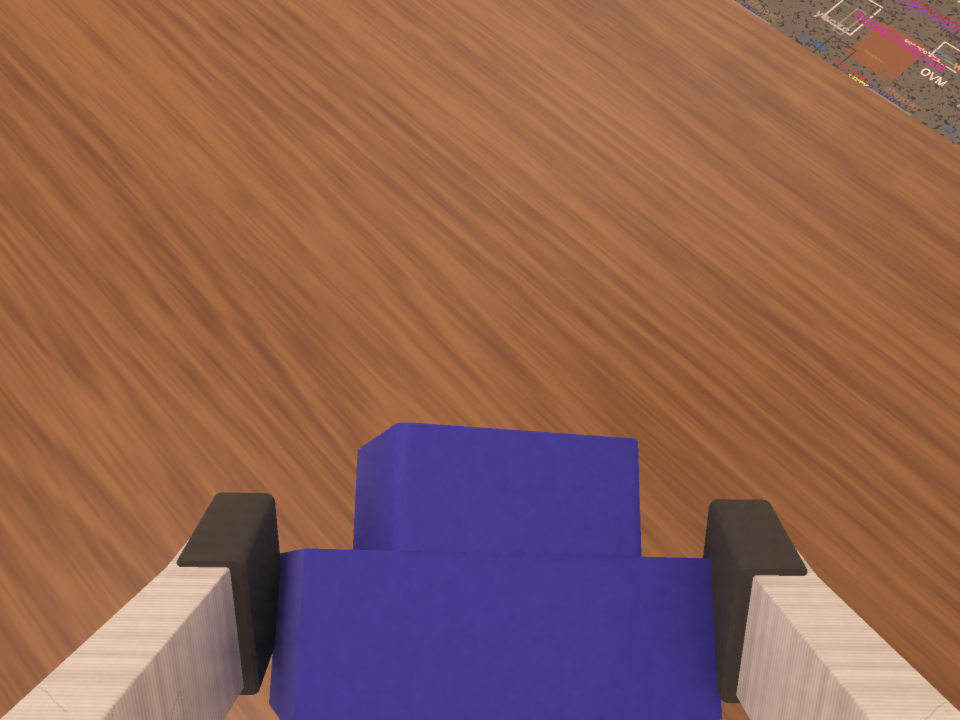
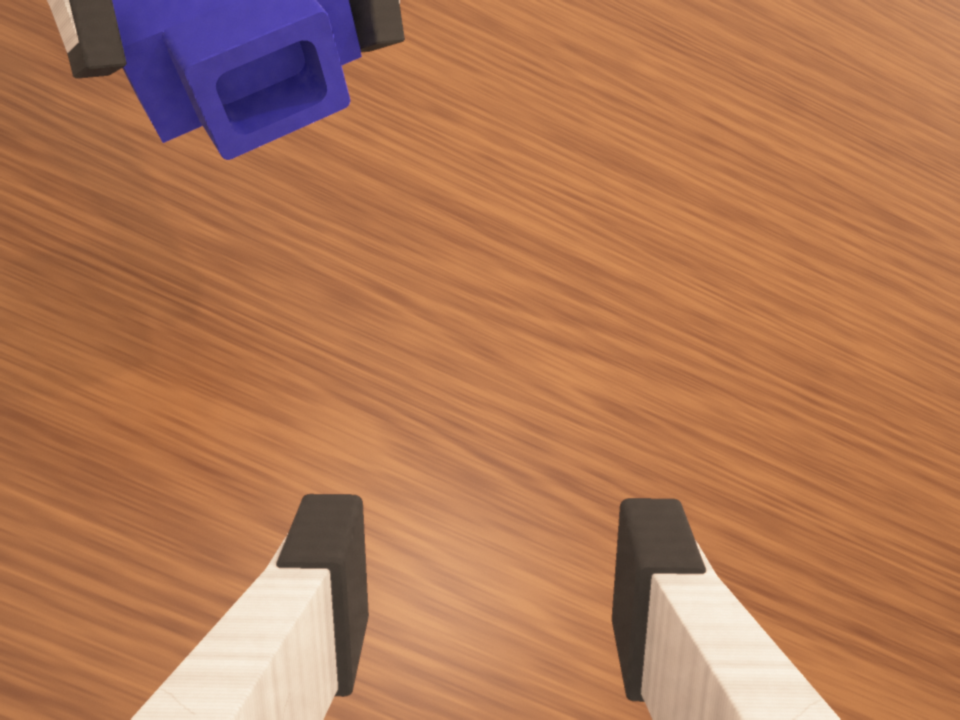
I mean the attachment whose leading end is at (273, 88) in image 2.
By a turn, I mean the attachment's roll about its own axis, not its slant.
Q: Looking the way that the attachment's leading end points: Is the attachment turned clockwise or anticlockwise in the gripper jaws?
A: clockwise
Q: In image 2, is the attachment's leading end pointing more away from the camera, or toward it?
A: toward
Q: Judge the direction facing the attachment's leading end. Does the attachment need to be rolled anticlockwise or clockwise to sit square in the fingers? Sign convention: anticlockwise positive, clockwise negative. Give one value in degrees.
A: -19
